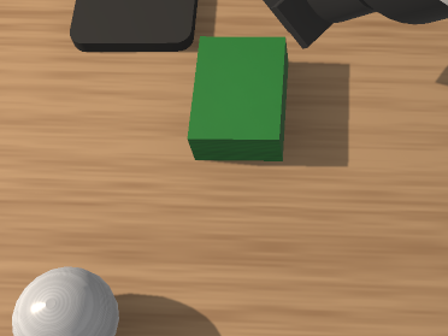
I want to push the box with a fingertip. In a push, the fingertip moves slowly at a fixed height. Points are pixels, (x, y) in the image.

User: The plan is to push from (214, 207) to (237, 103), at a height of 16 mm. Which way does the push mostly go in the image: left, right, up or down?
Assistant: up

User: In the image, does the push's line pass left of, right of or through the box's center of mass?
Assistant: Through it

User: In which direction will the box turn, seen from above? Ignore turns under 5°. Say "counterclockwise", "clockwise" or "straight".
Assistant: straight
